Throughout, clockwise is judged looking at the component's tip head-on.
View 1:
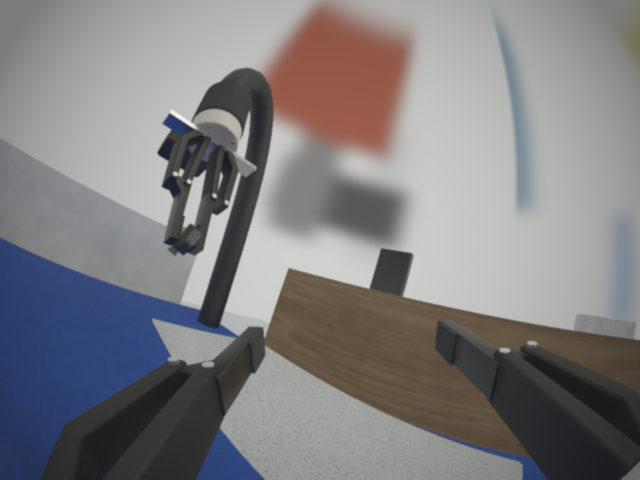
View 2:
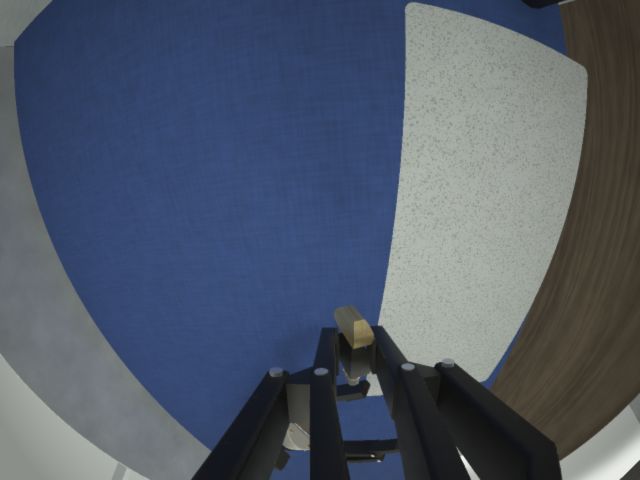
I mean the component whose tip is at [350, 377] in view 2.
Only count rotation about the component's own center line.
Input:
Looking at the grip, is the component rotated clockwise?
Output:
Yes
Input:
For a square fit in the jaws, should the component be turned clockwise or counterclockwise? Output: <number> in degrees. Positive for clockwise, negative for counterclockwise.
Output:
-18
